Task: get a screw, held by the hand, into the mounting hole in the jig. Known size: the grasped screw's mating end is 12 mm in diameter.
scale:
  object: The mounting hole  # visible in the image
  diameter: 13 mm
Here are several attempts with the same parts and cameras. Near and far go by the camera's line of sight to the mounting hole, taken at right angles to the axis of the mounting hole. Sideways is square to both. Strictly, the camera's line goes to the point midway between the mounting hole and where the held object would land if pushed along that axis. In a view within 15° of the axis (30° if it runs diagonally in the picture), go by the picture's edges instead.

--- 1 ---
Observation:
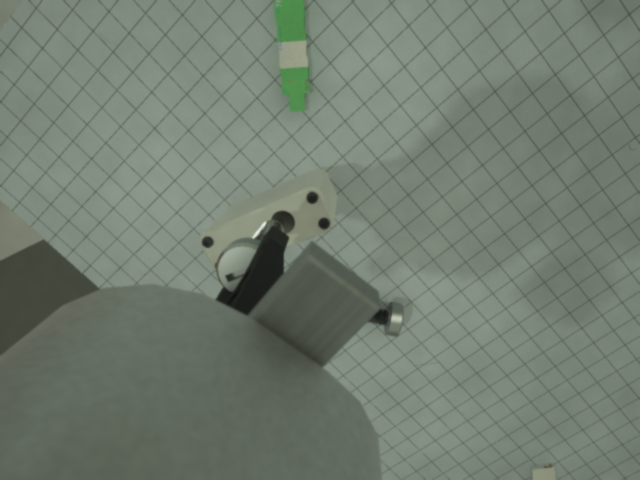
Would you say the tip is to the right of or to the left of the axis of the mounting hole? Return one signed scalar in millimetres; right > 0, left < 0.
-3
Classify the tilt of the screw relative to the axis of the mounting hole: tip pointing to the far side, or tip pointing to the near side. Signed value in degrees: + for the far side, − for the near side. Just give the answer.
2
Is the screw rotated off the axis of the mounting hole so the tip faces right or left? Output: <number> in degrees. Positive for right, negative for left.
2
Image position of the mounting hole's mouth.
[282, 222]

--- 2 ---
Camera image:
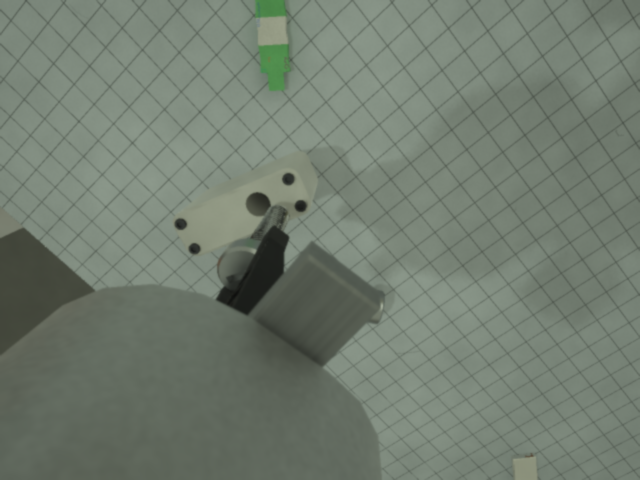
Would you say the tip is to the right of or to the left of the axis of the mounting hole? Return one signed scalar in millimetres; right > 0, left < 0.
12
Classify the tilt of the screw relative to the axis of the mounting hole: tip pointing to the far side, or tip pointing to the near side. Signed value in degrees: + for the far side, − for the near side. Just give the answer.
-7
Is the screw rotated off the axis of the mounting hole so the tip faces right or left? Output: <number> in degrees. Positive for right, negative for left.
1
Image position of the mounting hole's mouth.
[258, 204]

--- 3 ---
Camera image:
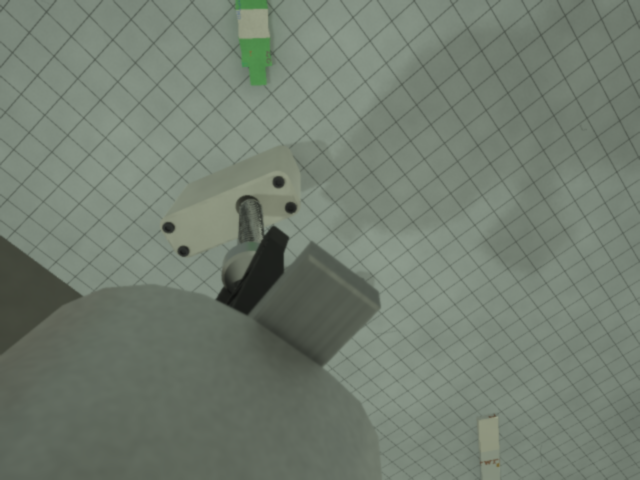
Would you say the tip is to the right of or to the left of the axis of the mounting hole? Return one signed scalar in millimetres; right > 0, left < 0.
2
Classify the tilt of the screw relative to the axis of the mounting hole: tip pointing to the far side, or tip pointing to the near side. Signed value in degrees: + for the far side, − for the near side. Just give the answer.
-2
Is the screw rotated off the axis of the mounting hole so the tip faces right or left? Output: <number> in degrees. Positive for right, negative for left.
-6
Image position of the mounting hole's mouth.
[248, 206]

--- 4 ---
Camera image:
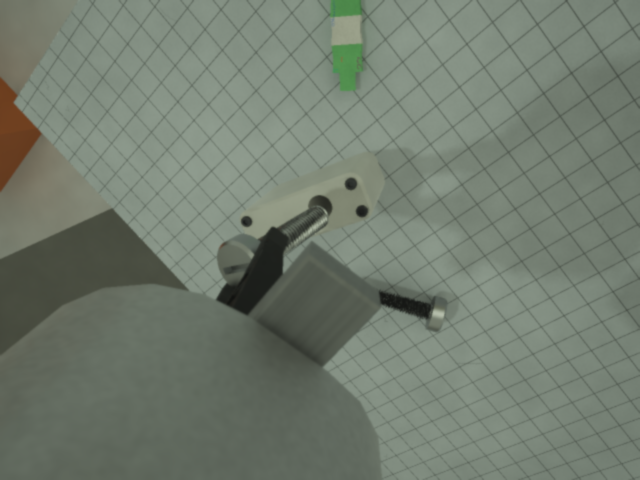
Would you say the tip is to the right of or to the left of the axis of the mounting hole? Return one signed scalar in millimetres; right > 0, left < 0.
2
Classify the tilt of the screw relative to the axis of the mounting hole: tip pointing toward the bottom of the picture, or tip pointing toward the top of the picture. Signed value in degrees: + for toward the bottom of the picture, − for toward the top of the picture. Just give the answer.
-3
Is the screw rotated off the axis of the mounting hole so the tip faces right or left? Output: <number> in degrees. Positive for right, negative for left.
17
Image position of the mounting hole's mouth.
[320, 207]

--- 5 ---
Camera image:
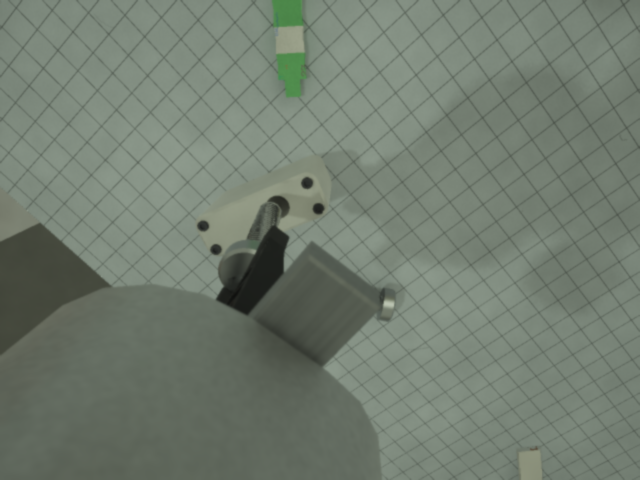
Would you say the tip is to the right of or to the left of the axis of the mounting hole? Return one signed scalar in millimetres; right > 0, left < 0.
-2
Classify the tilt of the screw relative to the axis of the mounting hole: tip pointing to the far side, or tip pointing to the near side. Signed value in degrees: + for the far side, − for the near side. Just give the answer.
-6
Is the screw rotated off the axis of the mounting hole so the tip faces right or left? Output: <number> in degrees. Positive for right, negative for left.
-4
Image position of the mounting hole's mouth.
[277, 207]

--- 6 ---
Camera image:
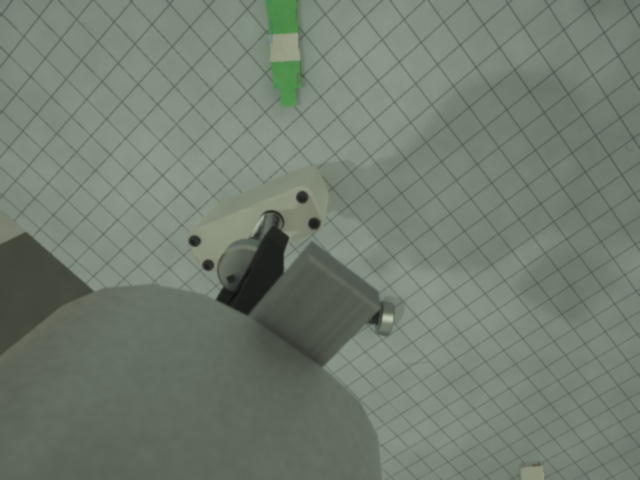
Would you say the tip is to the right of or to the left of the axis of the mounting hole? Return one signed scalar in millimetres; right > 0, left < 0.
0
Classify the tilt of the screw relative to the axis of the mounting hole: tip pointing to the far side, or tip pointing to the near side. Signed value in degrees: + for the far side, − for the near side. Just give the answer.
0
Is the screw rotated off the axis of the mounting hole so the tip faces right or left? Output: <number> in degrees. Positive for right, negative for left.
0
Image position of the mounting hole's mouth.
[271, 221]

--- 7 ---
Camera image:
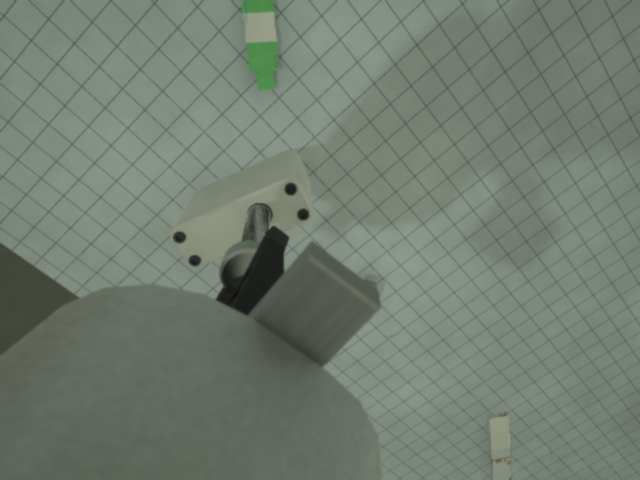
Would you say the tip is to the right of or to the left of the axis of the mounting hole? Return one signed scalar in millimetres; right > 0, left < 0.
0
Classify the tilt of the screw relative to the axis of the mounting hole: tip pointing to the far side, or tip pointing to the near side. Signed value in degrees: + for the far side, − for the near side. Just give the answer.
0
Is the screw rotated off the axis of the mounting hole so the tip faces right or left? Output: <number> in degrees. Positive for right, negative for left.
0
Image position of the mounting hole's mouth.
[259, 214]

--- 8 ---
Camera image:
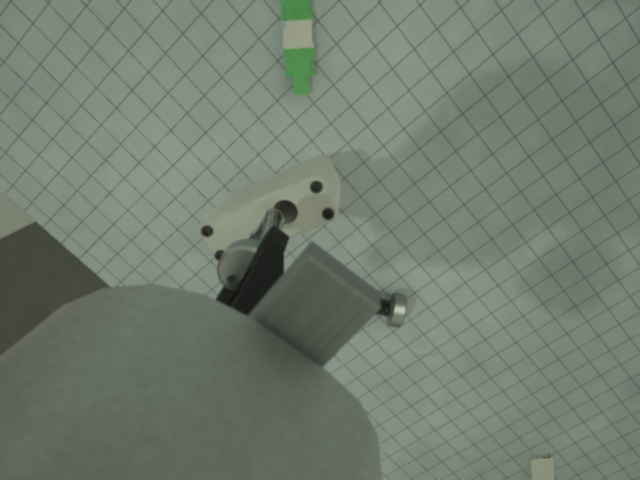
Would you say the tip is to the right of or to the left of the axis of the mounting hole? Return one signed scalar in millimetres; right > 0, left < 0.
-4
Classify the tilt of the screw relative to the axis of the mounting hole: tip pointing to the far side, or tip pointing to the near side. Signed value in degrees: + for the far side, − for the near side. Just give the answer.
-1
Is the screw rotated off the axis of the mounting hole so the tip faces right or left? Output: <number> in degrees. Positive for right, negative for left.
0
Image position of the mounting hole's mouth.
[285, 212]
